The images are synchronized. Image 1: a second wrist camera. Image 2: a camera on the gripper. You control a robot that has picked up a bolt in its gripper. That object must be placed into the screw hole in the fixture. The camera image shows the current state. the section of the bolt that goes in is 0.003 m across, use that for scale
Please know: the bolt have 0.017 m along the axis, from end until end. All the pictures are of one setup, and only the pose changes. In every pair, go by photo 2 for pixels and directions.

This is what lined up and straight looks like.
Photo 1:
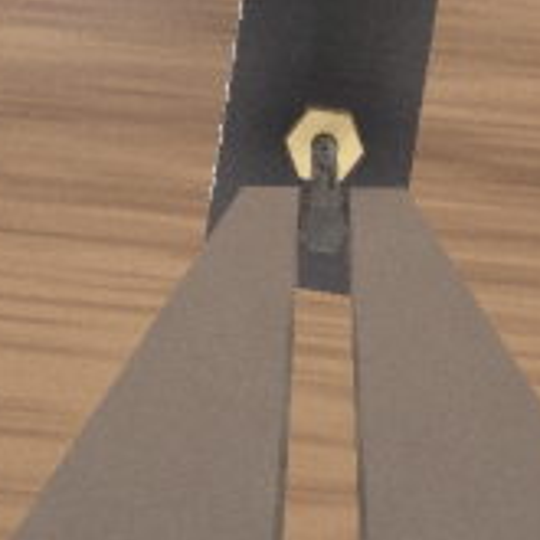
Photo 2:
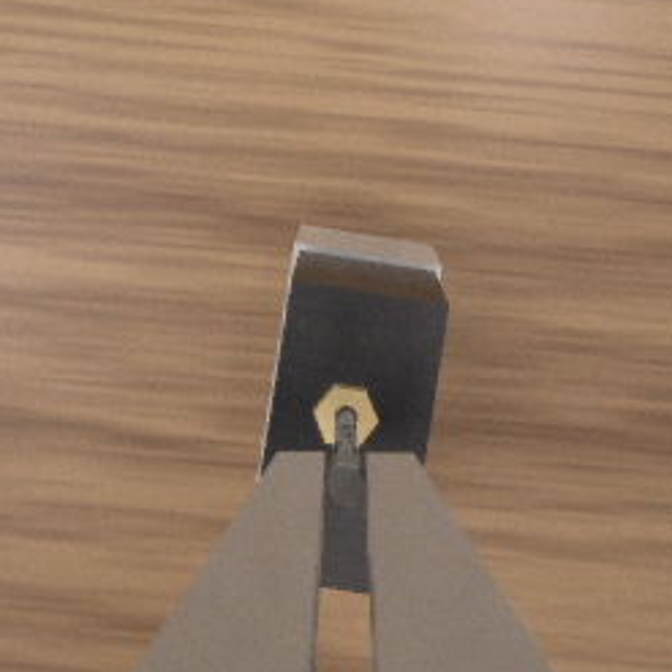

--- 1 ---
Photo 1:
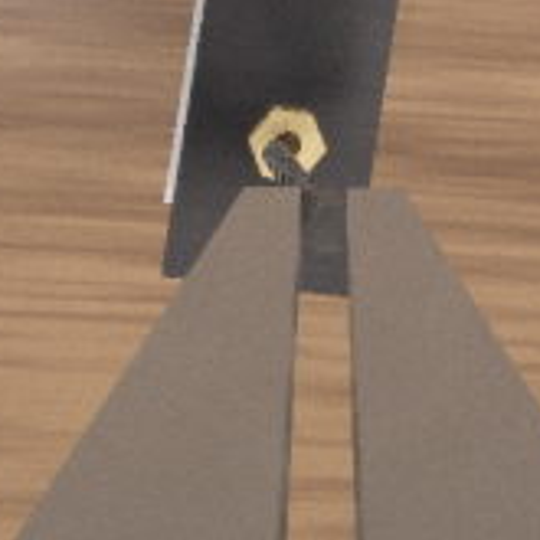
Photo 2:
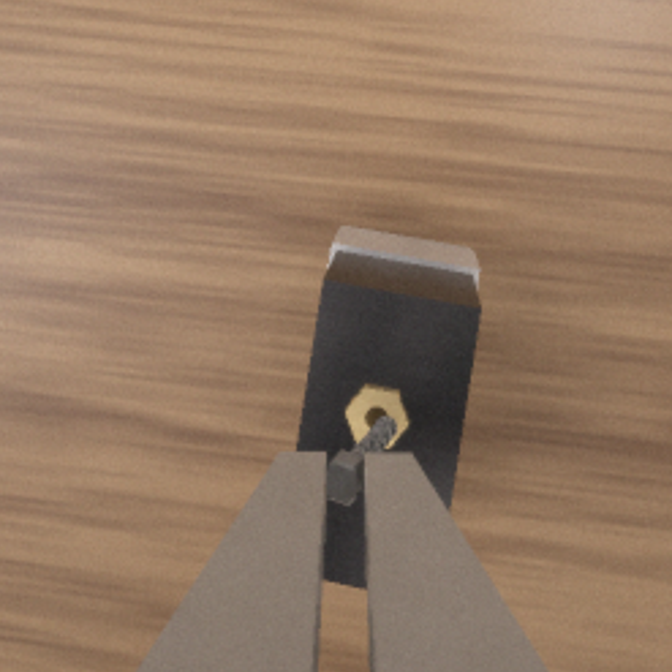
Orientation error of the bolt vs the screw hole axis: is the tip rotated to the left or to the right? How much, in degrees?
16 deg right
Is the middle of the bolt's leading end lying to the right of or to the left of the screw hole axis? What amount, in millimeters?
1.6 mm right
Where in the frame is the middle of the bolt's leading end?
(387, 426)
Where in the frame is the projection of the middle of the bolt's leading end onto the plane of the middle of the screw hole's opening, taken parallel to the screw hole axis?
(388, 419)
